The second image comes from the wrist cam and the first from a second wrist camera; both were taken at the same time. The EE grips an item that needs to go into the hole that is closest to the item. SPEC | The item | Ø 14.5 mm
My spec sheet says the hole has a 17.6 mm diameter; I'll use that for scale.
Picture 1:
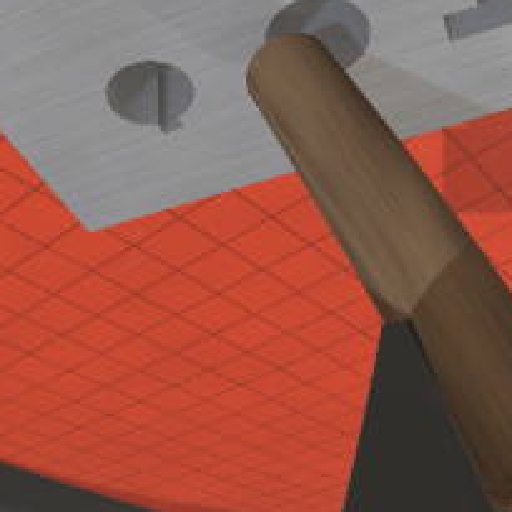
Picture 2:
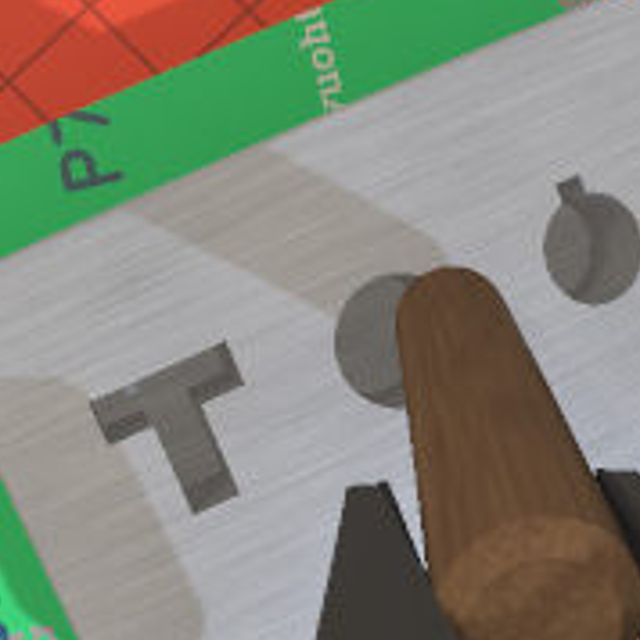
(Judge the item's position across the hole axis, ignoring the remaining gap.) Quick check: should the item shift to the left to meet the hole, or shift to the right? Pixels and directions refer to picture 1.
It should shift to the right.
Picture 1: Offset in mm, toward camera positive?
-1.6 mm
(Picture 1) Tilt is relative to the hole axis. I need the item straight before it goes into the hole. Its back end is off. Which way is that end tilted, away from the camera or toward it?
Toward the camera.
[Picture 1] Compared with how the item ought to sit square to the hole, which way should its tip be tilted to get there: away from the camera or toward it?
Toward it
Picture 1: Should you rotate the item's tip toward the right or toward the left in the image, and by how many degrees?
Toward the right, 16°
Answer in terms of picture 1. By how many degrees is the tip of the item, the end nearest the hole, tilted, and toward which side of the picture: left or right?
16° to the left
